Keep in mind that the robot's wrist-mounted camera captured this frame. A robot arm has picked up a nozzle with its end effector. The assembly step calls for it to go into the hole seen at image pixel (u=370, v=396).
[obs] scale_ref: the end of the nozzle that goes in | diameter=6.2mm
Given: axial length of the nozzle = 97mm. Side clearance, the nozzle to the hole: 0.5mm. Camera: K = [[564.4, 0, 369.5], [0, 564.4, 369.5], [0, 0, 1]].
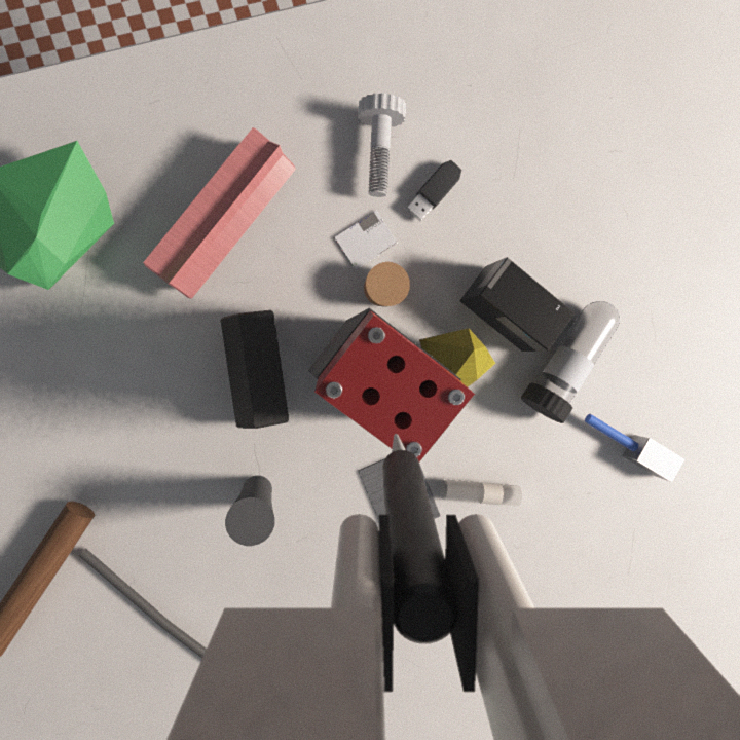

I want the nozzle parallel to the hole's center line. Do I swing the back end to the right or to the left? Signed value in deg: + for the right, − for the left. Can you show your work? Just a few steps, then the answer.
Tip at [395, 435]
50 mm back along its center line: [405, 495]
If it were straight, that would be at [415, 495]
The difference has a component of 9.5 px to the left
At about 4.32 px/mm, that's 9.5 / 4.32 = 2.2 mm
Its back end leans asin(2.2 / 50) = 3° that way, so its tip points to the right
Final answer: 3
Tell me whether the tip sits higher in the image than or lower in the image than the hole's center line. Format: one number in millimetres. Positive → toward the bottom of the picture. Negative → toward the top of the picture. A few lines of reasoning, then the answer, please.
Tip at [395, 435], hole at [370, 396]
Gap along the axis ≈ 44.2 mm
Pushed straight in, it lands at [385, 404]
Its miss has a component of 8.4 px toward the bottom of the picture
Scale that way ≈ 2.48 px/mm
Offset = 8.4 / 2.48 = 3.4 mm
Final answer: 3.4
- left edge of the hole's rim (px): [361, 396]
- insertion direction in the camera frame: [-0.04, -0.16, 0.99]
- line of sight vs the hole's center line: 12°
